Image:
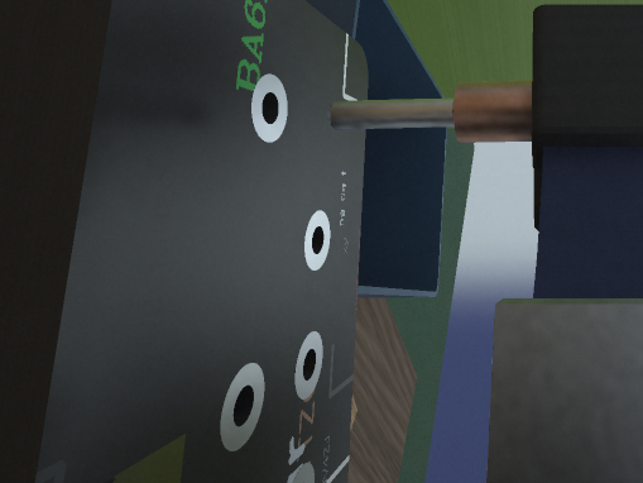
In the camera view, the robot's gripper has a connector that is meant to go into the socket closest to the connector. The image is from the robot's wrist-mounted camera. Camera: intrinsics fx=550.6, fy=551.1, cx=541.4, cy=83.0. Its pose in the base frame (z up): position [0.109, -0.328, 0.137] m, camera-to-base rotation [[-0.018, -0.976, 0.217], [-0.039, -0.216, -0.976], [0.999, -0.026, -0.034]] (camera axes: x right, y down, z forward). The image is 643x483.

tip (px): [332, 115]
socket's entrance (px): [270, 108]
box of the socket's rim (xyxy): [261, 92, 278, 124]
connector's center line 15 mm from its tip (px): [438, 112]
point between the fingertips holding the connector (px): [585, 73]
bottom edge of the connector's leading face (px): [332, 125]
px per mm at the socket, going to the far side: 3.7
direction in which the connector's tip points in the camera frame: [-1.00, 0.03, 0.04]
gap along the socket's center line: 9 mm
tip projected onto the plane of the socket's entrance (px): [267, 116]
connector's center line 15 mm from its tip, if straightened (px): [438, 112]
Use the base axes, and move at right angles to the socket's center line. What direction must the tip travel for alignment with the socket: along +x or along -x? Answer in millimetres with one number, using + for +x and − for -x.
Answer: 1
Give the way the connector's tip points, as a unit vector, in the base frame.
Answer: [0.00, -0.01, -1.00]
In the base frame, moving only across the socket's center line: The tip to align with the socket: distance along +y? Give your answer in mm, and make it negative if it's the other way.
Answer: -1
